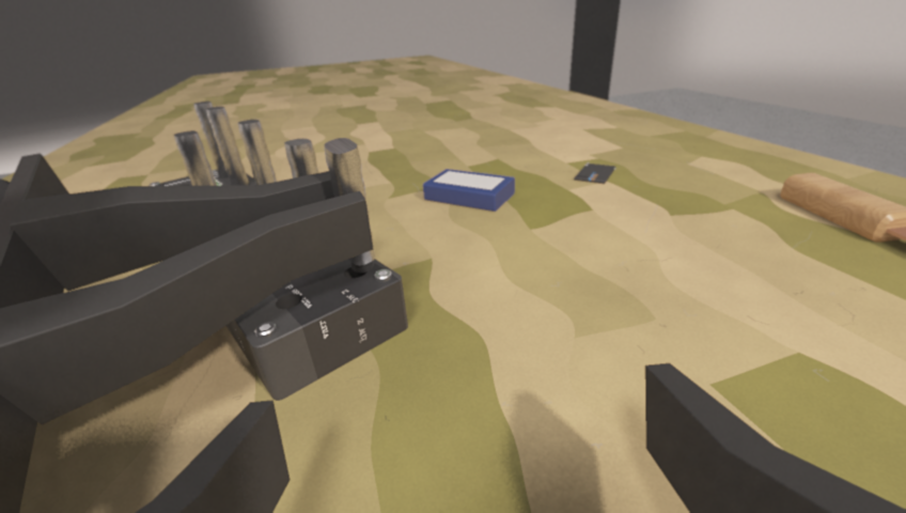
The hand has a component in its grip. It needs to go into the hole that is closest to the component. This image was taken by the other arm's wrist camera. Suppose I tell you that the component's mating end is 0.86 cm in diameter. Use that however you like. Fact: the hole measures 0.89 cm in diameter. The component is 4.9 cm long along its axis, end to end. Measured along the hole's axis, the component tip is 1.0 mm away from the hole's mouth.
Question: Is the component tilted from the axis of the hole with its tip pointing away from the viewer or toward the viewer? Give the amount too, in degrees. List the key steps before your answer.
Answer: If it were straight, the component would be seen about 60° from end-on
It's seen about 48° from end-on
Its back end leans 60 - 48 = 12° toward the viewer, so its tip points away from the viewer
=> Away, 12 deg
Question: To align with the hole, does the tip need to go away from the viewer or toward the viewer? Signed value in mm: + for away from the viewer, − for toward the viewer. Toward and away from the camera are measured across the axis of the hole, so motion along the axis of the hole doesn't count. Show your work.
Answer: Tip at (363, 265), hole at (355, 271)
Gap along the axis ≈ 1.0 mm
Pushed straight in, it lands at (363, 267)
Its miss has a component of 2.8 px away from the viewer
Scale that way ≈ 1.35 px/mm
Offset = 2.8 / 1.35 = 2.1 mm
=> -2.1
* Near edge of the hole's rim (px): (357, 277)
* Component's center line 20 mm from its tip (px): (355, 223)
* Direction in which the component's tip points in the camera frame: [-0.01, 0.74, 0.67]
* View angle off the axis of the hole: 59 deg
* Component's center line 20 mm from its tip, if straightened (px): (353, 217)
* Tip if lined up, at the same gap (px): (355, 269)
